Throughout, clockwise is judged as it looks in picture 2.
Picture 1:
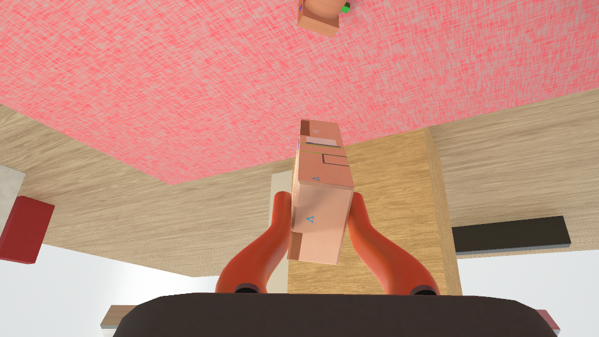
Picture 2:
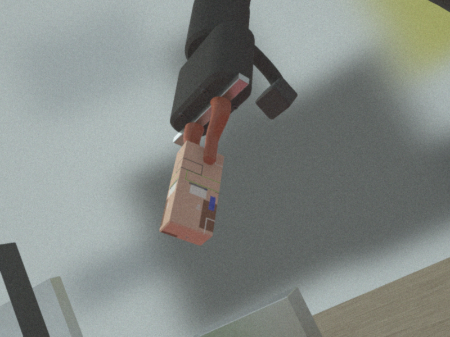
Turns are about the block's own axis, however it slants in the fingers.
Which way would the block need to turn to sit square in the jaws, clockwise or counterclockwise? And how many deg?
6 deg clockwise
